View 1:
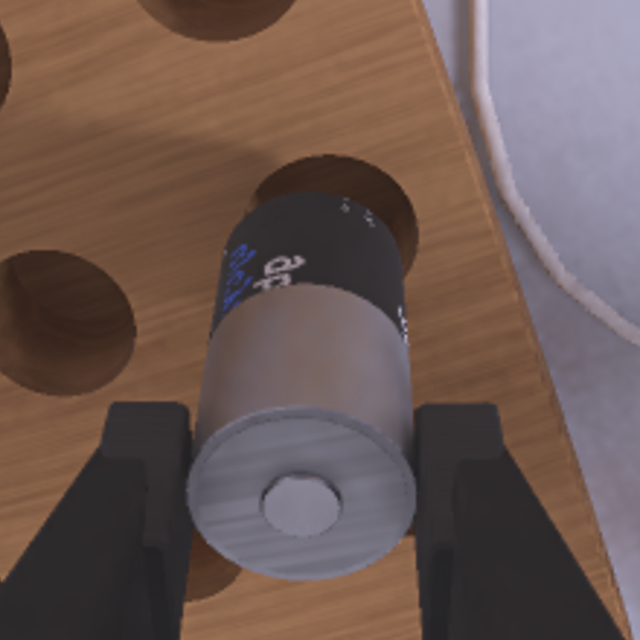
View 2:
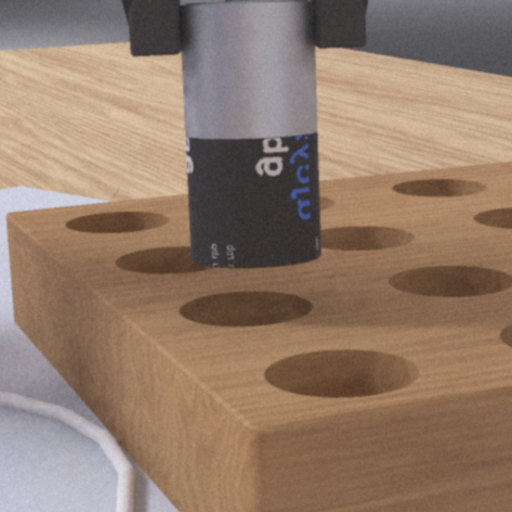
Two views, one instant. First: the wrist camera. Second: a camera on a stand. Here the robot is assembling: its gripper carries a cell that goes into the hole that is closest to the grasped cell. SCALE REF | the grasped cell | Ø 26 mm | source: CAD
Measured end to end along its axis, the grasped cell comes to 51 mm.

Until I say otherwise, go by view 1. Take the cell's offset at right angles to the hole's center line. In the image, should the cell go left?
No
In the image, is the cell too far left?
Yes
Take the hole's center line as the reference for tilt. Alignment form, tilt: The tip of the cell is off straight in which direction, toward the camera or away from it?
The tip is off straight by 4.2° toward the camera.
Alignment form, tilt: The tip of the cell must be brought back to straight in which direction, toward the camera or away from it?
The tip must be brought back 4.2° away from the camera.
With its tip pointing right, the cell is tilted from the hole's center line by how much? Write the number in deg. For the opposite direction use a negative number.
-0.4
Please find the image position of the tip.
(311, 270)
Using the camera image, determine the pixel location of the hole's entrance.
(329, 237)
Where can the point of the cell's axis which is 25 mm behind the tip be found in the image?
(307, 371)
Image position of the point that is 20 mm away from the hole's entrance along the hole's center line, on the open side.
(327, 299)
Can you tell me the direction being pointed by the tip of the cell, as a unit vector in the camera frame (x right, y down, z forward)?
[0.01, -0.44, 0.90]
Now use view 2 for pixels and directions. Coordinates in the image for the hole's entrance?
(245, 308)
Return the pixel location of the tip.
(256, 258)
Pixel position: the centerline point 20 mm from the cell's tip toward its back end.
(252, 157)
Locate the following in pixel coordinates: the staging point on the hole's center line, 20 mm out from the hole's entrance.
(242, 210)
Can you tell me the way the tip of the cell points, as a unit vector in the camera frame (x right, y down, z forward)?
[0.03, 0.98, 0.20]
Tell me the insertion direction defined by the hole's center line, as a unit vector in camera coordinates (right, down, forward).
[0.02, 0.96, 0.27]
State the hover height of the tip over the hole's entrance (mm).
10.0
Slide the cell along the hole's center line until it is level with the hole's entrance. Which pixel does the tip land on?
(258, 306)
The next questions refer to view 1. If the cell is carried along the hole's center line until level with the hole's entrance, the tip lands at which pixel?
(313, 240)
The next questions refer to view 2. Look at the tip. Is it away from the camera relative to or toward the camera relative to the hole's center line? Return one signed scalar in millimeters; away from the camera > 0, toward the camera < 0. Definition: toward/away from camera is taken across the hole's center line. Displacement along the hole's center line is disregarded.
0.6
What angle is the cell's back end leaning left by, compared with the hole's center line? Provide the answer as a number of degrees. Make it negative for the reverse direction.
0.3
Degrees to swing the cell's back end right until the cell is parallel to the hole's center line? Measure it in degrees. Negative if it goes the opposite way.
0.3
